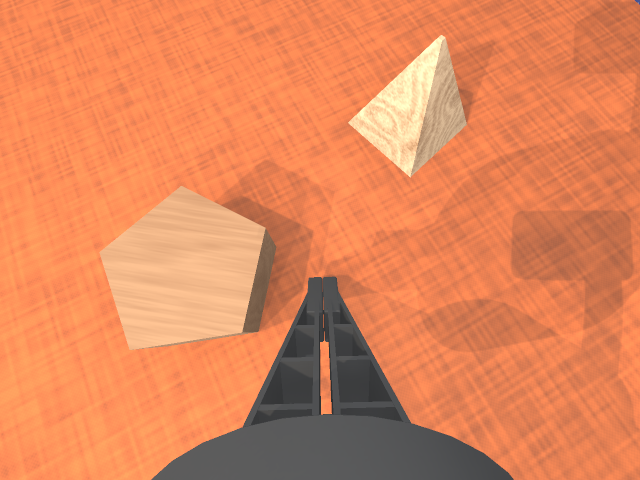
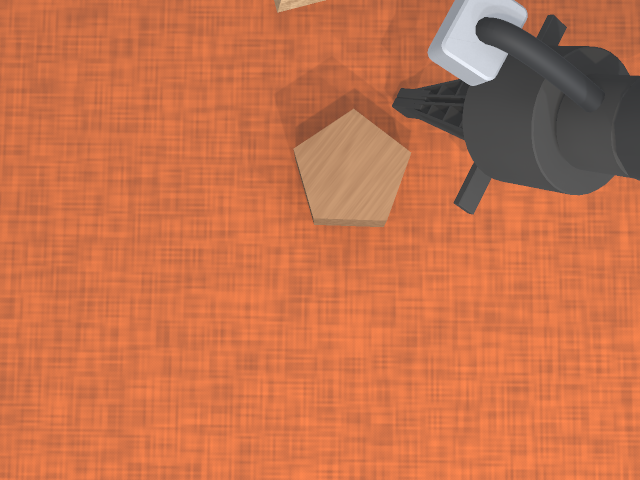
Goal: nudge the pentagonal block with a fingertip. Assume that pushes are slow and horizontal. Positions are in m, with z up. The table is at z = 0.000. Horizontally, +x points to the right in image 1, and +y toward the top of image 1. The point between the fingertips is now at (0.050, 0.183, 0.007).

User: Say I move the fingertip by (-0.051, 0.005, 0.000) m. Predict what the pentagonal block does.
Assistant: It slides along with almost no turn.

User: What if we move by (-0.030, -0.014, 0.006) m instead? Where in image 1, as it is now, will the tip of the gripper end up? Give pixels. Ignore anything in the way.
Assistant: (265, 315)

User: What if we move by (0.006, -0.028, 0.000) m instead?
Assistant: (334, 342)

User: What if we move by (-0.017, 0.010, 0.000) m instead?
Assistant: (293, 271)
